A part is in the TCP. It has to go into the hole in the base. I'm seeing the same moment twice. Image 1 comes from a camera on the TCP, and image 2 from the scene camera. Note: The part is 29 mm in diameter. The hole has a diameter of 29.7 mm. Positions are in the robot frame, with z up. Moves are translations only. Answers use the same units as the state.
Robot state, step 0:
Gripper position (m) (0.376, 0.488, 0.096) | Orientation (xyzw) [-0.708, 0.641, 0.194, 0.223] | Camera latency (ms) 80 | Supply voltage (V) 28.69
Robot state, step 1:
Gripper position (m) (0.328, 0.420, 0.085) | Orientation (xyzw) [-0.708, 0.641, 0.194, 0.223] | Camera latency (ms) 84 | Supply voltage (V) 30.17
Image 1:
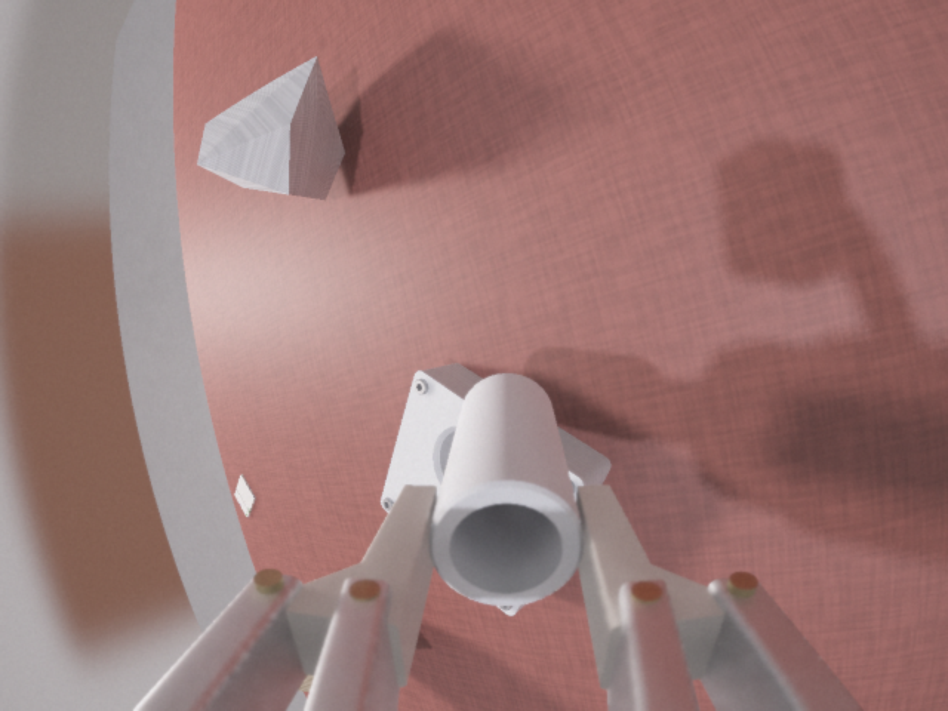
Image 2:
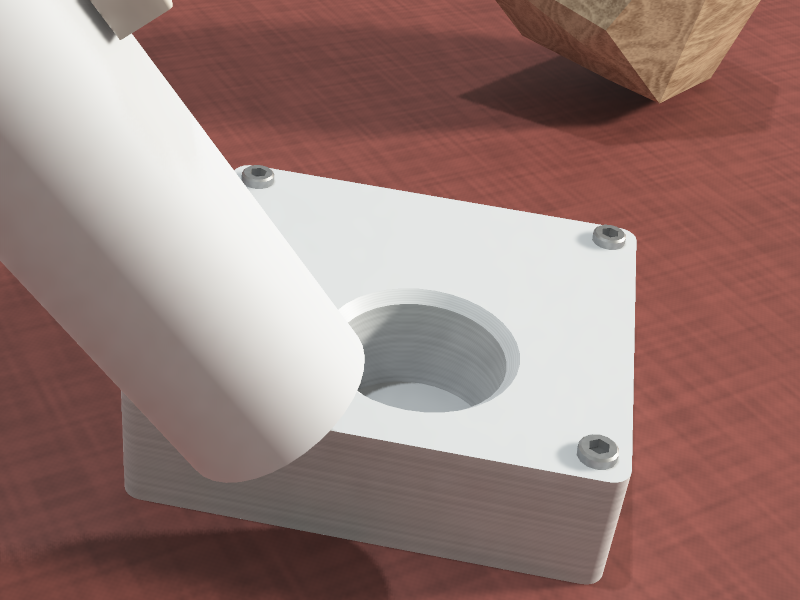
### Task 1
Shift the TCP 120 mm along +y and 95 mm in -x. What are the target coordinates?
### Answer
(0.233, 0.540, 0.085)
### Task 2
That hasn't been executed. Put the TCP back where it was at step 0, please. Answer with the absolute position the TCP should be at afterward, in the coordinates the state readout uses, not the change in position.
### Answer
(0.376, 0.488, 0.096)
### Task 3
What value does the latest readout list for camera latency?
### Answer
84 ms
